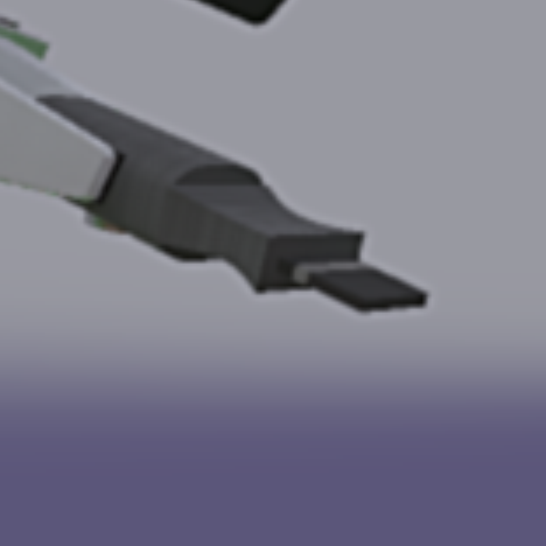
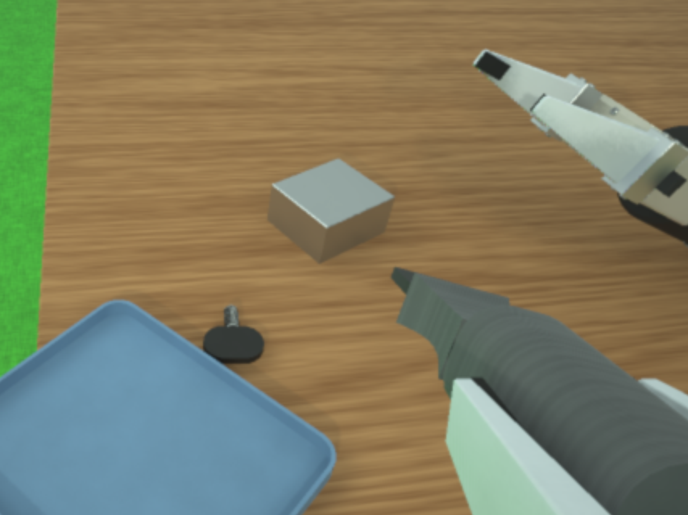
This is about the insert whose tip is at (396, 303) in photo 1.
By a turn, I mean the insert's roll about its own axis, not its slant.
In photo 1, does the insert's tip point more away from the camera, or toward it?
Toward

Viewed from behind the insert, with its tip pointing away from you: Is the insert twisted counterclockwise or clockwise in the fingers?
Clockwise
